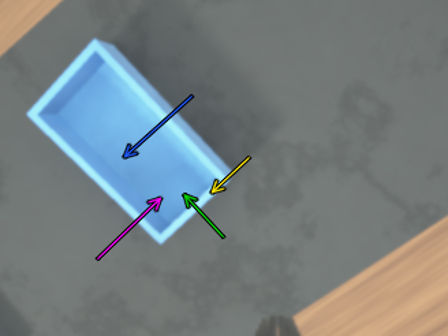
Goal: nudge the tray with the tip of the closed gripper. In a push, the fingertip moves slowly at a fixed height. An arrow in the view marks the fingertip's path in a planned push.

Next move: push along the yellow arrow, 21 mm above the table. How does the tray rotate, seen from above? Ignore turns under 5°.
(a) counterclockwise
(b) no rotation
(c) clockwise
c
